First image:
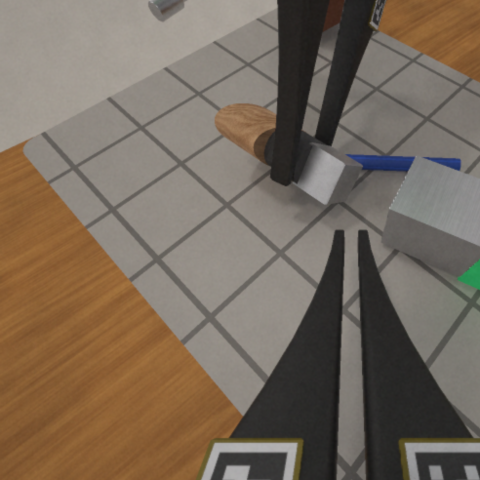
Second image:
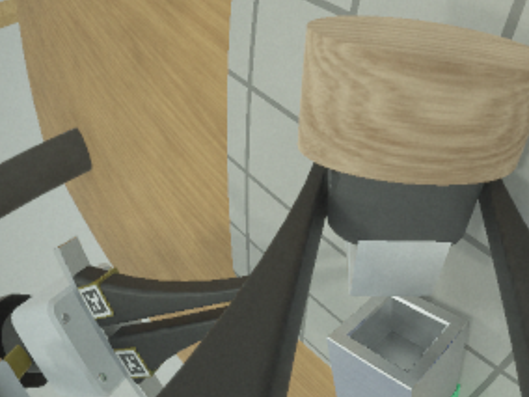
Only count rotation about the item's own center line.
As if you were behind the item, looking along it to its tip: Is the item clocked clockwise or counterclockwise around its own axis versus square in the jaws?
counterclockwise

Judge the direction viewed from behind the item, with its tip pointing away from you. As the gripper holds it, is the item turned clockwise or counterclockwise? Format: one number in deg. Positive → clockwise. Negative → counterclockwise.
-9

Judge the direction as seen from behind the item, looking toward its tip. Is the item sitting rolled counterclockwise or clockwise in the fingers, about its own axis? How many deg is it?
counterclockwise, 9°
